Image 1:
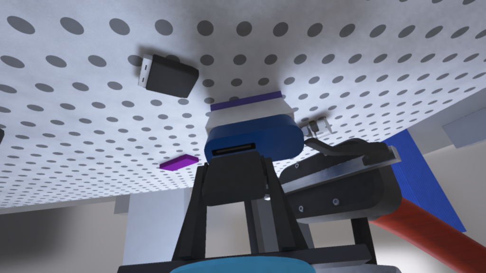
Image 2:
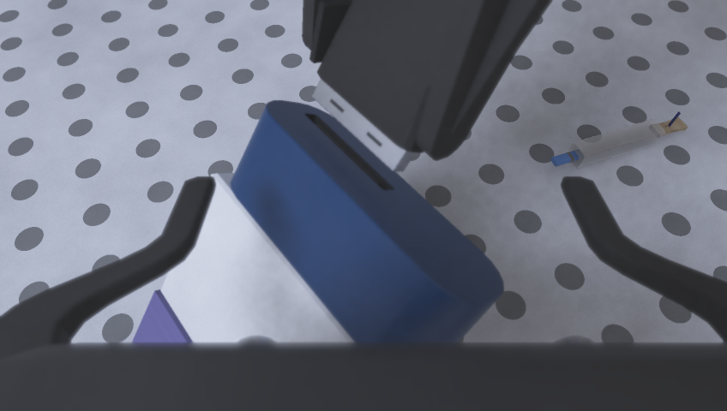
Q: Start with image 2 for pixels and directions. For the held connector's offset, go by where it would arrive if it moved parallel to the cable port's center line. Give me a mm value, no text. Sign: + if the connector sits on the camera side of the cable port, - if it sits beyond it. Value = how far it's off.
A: 2
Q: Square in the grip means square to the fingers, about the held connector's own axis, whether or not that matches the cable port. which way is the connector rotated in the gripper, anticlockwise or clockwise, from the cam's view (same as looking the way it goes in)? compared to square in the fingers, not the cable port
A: anticlockwise
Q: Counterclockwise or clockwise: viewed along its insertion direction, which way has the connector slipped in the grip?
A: It has slipped counterclockwise in the grip.
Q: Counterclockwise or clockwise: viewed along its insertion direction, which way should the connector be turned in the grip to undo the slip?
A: It should be turned clockwise in the grip.
